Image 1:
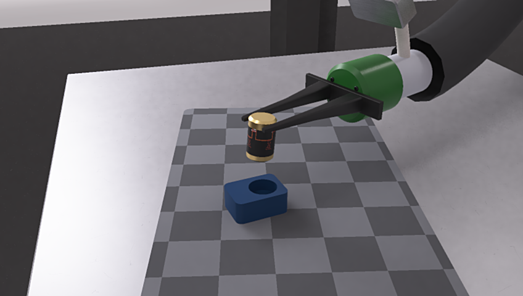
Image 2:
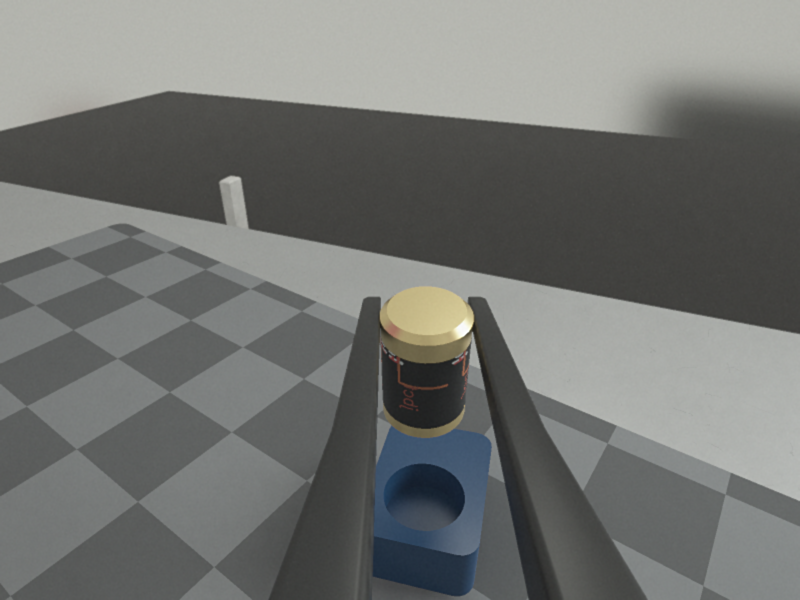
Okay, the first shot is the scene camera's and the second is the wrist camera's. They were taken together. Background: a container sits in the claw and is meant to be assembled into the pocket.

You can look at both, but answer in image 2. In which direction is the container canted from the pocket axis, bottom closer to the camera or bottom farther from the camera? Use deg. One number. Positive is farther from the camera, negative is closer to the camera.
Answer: 5

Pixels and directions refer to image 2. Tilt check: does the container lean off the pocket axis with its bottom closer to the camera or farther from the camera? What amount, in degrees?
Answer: farther, 5°

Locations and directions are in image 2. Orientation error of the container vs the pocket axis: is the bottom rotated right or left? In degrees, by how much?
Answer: 0°

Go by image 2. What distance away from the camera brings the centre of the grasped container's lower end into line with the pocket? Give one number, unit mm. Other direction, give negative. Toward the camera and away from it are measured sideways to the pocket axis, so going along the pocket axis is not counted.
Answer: -4.7

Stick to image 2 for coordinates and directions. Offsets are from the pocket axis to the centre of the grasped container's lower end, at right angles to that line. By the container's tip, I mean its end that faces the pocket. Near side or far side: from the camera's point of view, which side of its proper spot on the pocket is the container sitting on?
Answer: Far side

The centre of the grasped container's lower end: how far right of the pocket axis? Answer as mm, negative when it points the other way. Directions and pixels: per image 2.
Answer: -1.5

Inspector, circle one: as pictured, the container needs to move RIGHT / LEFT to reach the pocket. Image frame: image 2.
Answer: Right

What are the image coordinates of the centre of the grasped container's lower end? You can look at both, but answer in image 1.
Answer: (259,156)

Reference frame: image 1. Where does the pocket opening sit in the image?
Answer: (262,186)

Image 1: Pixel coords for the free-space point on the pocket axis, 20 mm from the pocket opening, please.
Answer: (262,169)

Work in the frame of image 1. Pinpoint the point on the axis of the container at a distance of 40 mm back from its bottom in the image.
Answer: (262,118)

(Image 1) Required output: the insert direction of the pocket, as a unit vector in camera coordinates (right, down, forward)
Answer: [0.00, 0.88, 0.47]

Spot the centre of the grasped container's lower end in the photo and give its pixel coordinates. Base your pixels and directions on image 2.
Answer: (423,409)

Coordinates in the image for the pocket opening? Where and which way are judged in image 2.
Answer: (424,495)

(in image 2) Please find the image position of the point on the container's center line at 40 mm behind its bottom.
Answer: (426,313)

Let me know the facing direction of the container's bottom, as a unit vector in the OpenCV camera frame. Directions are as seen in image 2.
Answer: [0.01, 0.79, 0.61]

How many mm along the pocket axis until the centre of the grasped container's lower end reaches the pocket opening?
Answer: 36.3 mm

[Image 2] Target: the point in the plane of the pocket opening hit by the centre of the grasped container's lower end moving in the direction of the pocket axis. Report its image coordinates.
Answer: (420,484)

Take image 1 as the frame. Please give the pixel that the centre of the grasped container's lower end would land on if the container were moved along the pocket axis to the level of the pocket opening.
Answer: (259,188)

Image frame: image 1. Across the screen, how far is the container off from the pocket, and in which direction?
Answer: 3.1 mm to the left

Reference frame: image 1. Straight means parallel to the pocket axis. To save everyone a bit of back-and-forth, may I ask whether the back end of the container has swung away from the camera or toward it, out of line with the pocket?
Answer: Away
